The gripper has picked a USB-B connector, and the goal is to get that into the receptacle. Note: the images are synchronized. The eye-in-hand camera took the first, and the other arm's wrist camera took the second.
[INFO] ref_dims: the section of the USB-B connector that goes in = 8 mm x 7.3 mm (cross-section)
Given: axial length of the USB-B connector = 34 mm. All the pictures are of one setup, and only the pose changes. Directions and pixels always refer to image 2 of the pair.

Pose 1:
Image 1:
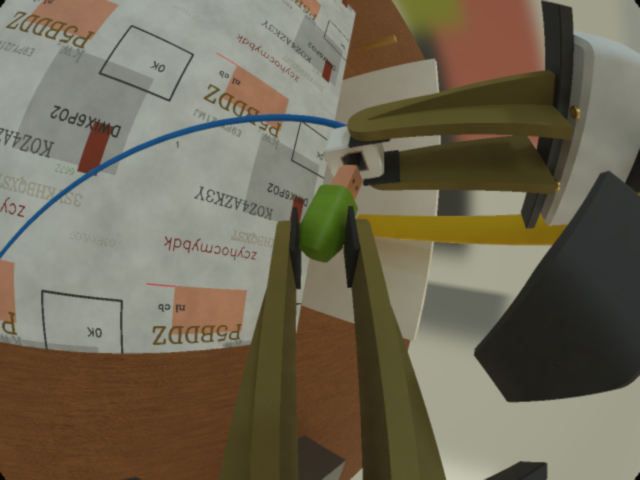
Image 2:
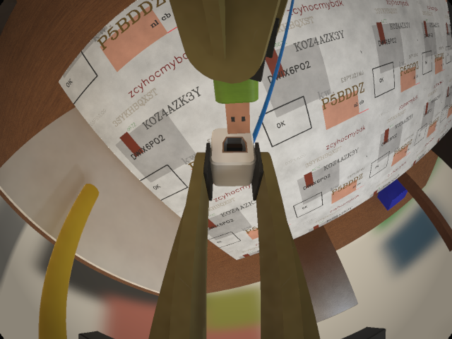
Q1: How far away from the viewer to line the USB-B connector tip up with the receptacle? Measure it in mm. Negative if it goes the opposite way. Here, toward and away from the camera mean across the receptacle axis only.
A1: -0.2

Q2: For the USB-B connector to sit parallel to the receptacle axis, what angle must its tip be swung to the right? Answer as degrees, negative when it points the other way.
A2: -5

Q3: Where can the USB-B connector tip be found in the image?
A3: (238, 129)

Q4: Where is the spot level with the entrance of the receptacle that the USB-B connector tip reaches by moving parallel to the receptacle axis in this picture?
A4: (238, 144)

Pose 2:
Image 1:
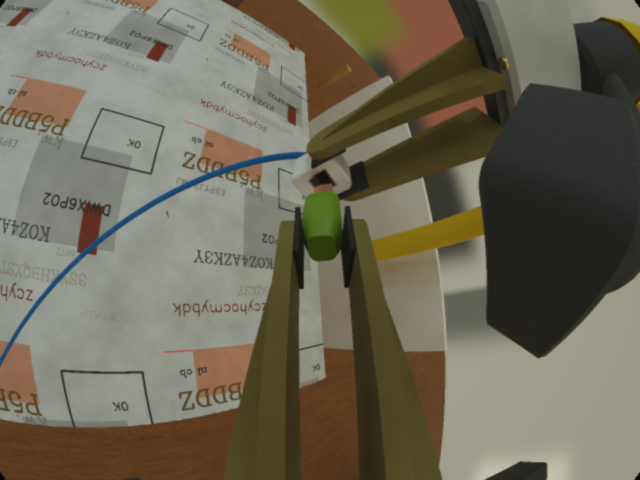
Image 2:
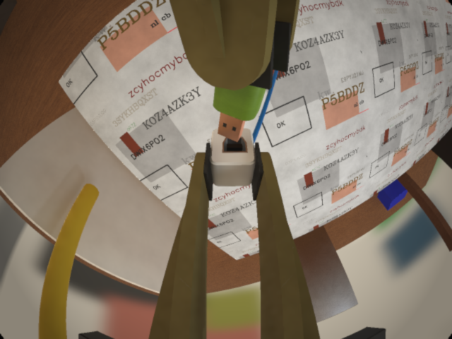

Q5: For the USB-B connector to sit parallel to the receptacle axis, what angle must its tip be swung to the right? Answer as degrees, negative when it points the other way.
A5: 8

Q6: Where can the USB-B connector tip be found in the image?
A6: (231, 132)

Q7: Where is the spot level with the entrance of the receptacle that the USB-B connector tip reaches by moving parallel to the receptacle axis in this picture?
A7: (231, 144)
